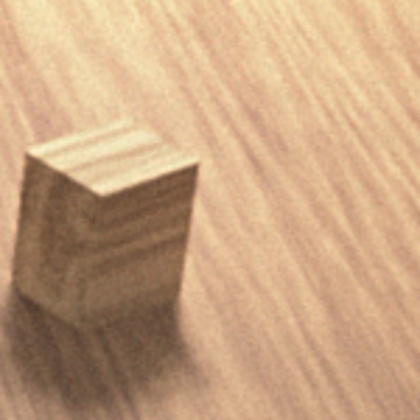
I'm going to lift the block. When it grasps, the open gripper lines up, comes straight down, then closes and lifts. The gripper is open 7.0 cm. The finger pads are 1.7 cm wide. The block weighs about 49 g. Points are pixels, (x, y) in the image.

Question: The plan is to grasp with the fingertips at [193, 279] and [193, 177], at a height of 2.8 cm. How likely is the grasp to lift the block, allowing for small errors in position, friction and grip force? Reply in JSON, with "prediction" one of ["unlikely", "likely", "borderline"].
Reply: {"prediction": "unlikely"}
